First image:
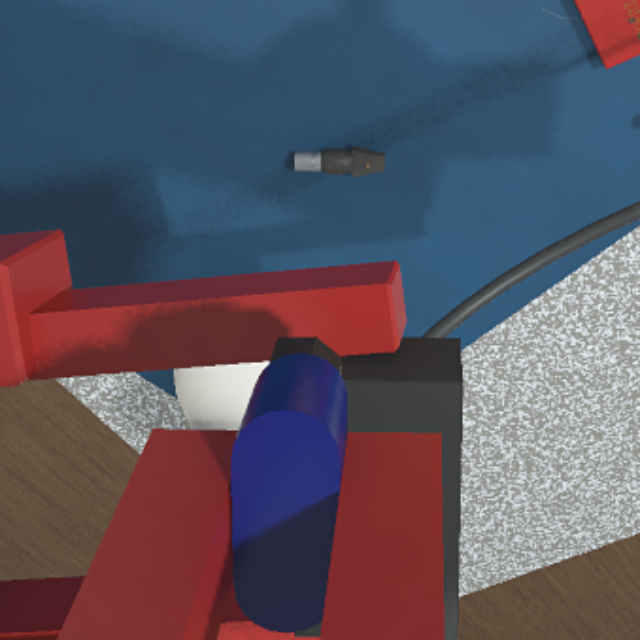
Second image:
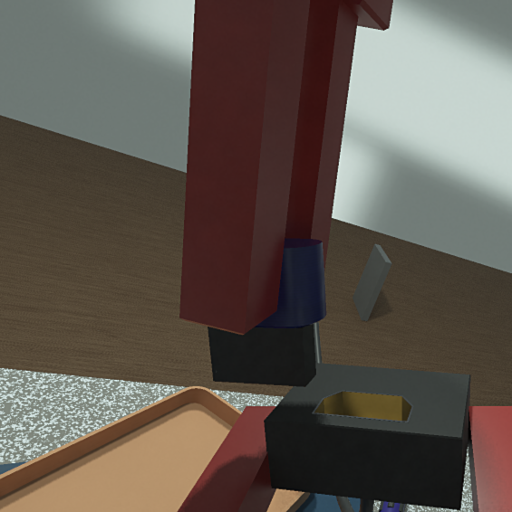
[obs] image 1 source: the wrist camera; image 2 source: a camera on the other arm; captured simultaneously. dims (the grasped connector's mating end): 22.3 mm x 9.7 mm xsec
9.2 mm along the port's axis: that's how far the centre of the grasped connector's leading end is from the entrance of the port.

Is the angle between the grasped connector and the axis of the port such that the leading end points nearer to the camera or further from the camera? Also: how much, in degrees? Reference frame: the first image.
further, 2°

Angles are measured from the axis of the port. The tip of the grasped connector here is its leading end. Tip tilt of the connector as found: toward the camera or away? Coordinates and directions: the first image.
As found, the tip is tilted 2° away from the camera.

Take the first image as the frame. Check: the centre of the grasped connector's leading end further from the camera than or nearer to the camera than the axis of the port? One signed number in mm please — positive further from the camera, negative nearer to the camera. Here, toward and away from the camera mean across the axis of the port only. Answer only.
-20.3

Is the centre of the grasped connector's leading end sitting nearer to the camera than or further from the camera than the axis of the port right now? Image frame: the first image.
nearer

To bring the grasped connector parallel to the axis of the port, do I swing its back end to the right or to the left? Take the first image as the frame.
left

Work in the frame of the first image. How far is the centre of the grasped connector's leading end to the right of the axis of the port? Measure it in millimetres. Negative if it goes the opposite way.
-9.4

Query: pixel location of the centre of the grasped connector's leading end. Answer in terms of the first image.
(310, 405)

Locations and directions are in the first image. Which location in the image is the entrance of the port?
(348, 504)

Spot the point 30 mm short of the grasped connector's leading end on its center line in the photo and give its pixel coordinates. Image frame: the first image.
(288, 513)

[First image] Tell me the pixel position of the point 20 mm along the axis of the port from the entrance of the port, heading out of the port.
(334, 581)

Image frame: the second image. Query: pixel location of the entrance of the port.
(366, 404)

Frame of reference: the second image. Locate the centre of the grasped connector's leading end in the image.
(269, 374)

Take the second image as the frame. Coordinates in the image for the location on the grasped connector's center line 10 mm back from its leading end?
(266, 335)

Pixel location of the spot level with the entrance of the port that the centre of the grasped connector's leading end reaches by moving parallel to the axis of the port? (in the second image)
(272, 409)

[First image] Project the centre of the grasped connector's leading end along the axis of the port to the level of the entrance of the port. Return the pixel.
(318, 379)
